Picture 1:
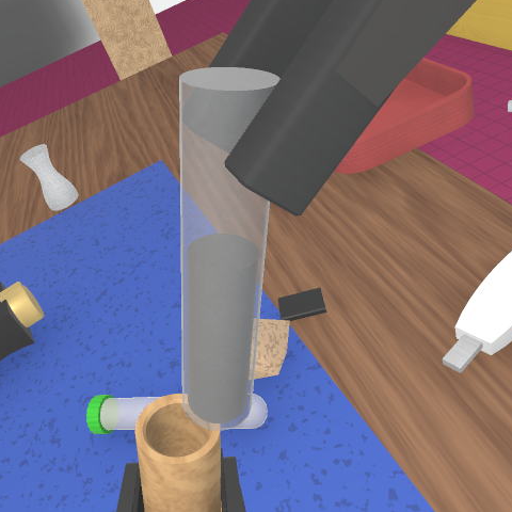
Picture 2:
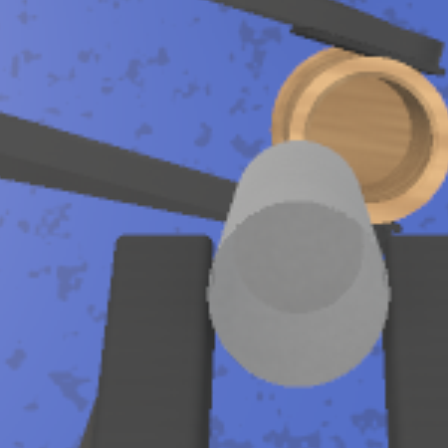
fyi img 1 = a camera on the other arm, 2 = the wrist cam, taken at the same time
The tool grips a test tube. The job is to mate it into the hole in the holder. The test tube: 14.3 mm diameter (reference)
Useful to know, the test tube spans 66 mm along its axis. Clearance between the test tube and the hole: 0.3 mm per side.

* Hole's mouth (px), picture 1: (177, 426)
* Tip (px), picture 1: (216, 404)
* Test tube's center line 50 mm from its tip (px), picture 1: (225, 182)
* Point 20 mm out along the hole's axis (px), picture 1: (173, 360)
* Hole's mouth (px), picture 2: (371, 139)
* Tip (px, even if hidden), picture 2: (298, 204)
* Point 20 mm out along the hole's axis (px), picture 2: (383, 148)
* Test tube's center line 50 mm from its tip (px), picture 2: (298, 265)
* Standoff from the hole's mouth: 14.2 mm
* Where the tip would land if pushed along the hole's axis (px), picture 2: (294, 194)
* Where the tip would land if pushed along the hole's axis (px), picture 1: (217, 450)

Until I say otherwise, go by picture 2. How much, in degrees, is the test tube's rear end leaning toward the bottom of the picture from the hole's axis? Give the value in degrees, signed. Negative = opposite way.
1.4

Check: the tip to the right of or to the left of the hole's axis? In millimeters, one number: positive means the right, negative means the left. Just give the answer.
-9.2

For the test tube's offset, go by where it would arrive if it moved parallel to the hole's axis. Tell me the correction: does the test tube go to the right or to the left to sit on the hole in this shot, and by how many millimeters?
To the right, 9.2 millimeters

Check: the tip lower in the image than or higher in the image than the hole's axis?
Lower

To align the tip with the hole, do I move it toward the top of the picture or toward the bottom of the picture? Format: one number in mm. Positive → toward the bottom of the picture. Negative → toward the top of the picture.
-6.4

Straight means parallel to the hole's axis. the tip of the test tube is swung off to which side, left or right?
right

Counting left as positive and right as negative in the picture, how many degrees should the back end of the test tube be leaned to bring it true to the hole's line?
-1.9°

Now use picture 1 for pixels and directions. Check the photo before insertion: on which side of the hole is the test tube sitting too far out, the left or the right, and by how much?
The right, 8.7 mm

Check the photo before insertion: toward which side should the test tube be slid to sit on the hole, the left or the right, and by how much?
The left, 8.7 mm
